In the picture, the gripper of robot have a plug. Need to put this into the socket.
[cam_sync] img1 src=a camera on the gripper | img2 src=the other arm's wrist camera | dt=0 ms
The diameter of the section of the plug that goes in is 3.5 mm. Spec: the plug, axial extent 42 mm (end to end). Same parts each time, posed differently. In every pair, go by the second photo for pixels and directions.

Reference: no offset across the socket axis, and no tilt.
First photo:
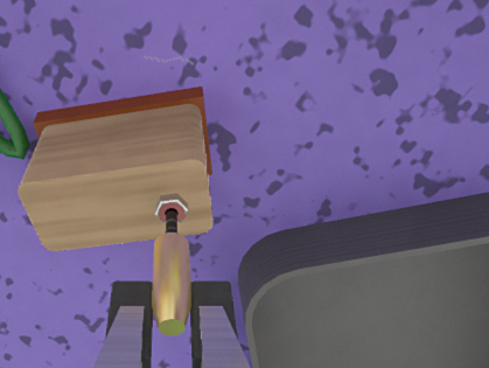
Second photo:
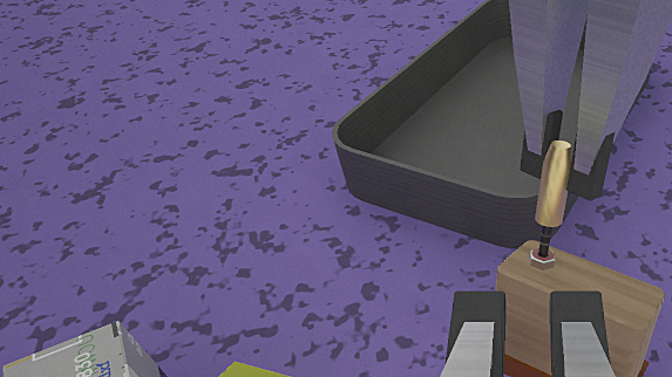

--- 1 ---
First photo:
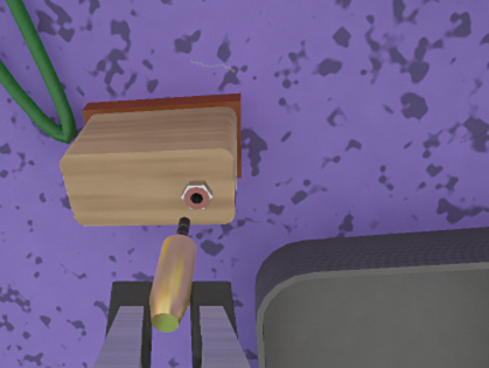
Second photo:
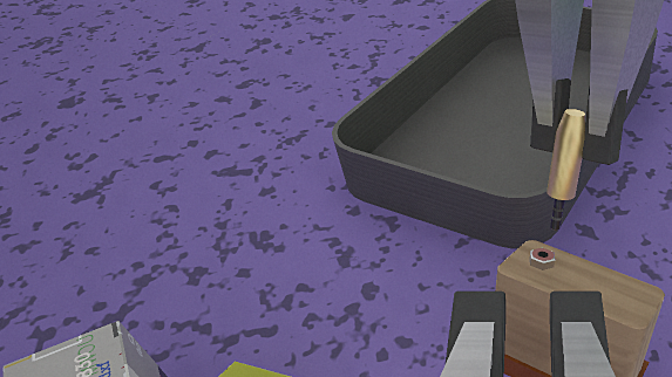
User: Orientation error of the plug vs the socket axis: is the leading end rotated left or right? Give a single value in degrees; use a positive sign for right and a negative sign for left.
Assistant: 0
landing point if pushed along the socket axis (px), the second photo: (550, 255)
